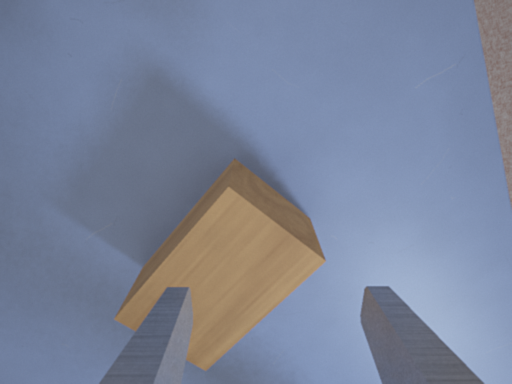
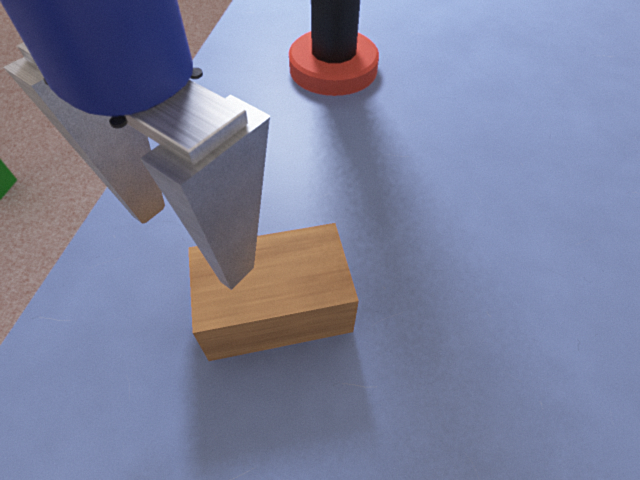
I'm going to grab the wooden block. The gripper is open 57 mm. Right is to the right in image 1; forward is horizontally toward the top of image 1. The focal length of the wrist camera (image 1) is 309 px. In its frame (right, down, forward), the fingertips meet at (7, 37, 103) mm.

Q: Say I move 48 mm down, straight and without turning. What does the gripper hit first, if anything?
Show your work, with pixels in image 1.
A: Path of the gripper's tip: (277, 302) to (270, 231)
Height above the table: 79 mm to 31 mm
After 37 mm, a finger hits the wooden block at (196, 255).
Answer: The wooden block

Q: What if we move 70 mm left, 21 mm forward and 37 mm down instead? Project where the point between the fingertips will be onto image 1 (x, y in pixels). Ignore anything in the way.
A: (104, 201)

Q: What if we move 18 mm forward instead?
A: (278, 257)
